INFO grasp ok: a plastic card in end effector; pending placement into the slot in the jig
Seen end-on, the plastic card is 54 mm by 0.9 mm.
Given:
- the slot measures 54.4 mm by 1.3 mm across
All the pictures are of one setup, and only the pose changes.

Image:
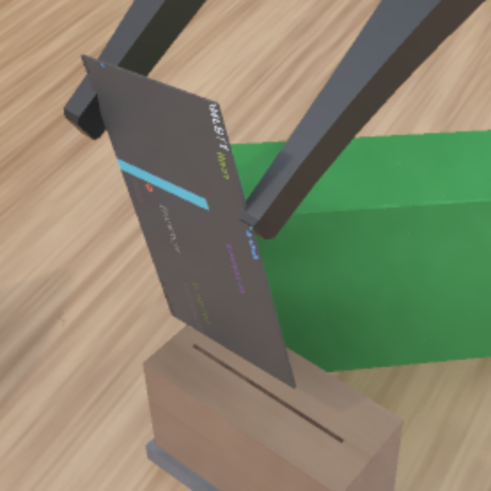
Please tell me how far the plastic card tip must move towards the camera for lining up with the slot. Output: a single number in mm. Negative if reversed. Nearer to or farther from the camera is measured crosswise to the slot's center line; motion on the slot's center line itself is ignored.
8

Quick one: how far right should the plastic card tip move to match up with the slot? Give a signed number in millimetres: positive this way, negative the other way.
9

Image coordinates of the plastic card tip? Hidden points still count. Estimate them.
(230, 349)

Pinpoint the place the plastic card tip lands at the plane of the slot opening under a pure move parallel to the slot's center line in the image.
(231, 370)

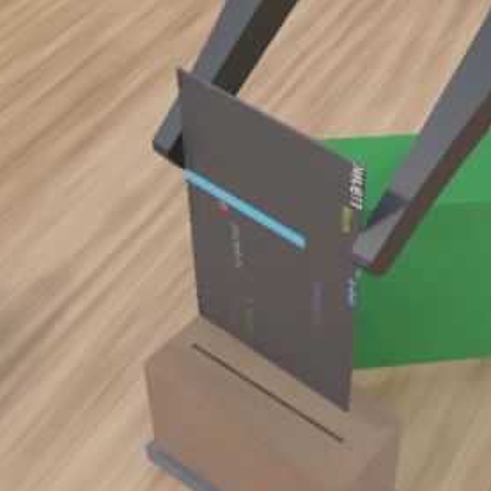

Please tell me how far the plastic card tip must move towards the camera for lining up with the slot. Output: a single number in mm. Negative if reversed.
2

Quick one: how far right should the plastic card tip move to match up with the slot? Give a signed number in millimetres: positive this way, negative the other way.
-2

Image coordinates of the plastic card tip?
(270, 360)

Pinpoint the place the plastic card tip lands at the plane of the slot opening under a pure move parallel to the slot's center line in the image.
(271, 384)

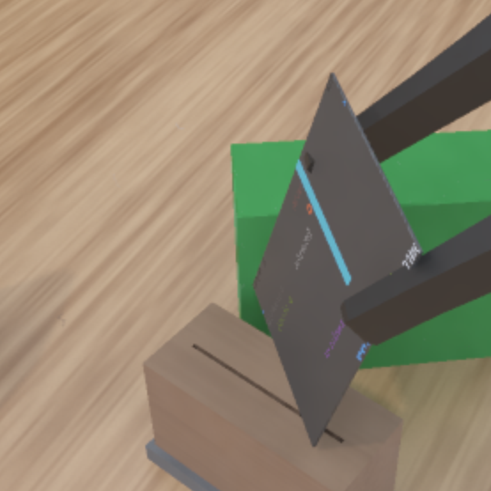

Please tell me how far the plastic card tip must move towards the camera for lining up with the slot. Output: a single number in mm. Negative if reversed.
5

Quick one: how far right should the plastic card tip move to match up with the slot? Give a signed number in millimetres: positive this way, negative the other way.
-5

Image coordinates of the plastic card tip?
(282, 361)

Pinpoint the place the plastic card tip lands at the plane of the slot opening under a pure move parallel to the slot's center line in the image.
(282, 375)

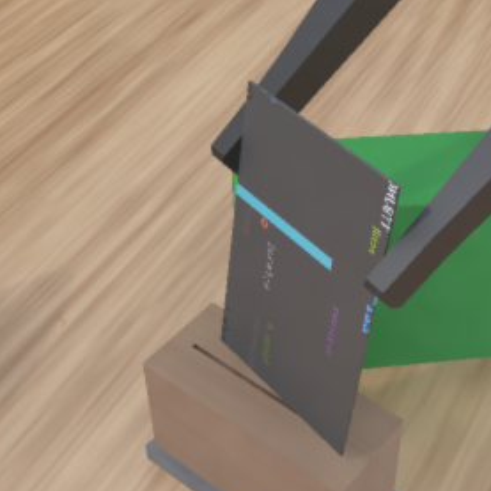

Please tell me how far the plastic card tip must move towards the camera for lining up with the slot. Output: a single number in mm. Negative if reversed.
-2

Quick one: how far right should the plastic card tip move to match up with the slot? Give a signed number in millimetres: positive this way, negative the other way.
-4

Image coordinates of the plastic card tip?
(278, 394)

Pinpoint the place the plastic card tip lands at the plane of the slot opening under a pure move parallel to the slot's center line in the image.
(278, 398)

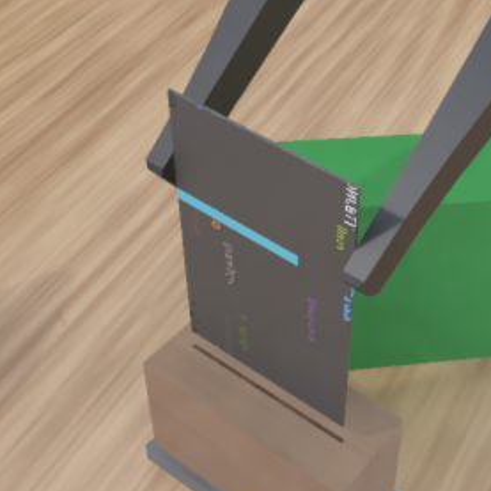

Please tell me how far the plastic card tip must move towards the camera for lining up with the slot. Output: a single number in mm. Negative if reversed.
0

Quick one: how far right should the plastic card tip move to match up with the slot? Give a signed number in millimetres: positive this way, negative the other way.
0

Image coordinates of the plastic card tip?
(265, 376)

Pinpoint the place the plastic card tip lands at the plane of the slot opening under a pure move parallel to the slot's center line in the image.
(265, 391)

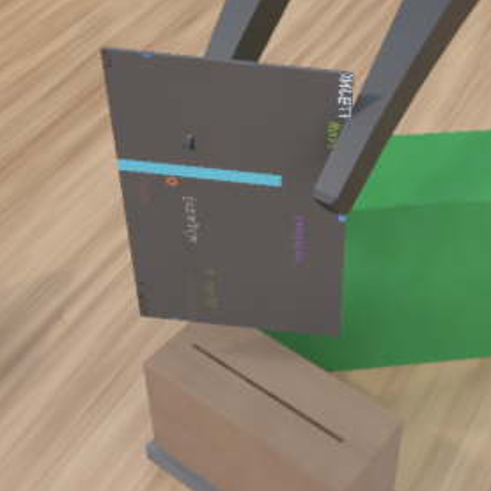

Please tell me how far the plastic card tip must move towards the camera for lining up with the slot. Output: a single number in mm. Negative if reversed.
5

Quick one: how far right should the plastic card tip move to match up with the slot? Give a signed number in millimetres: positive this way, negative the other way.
6

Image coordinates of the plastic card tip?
(239, 326)

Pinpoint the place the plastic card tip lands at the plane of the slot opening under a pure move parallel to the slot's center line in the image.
(242, 377)
